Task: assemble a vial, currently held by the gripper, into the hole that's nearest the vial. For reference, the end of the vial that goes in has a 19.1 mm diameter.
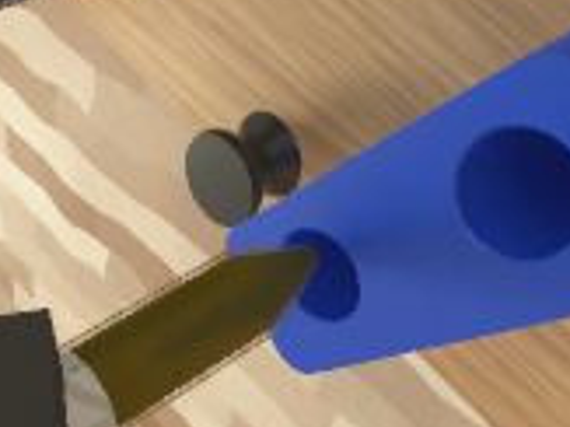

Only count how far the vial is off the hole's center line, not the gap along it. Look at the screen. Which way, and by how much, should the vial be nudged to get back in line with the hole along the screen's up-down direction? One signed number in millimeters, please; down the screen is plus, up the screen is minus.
+4.5 mm

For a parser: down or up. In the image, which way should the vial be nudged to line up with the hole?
down

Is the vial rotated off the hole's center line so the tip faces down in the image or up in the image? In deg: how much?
0°

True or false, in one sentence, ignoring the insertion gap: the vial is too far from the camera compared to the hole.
False, it is not too far from the camera.

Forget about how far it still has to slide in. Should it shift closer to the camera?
No

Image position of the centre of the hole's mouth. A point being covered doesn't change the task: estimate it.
(317, 277)

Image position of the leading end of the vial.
(309, 256)

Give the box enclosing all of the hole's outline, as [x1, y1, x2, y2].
[279, 230, 358, 322]

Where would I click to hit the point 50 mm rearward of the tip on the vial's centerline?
(118, 373)

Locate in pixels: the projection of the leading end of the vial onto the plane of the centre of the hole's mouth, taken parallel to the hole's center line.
(317, 251)

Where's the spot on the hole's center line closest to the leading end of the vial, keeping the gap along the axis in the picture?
(309, 282)

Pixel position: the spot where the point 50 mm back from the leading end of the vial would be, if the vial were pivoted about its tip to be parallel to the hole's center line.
(118, 373)
